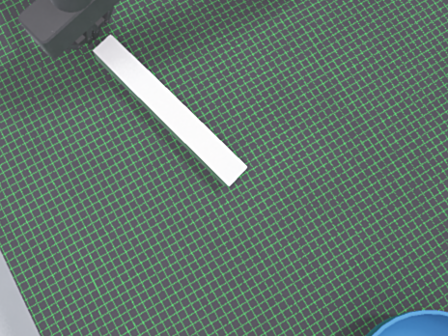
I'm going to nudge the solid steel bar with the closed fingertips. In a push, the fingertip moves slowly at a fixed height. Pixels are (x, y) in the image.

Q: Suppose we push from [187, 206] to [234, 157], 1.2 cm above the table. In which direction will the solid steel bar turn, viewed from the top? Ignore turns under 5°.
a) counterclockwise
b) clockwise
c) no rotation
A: a
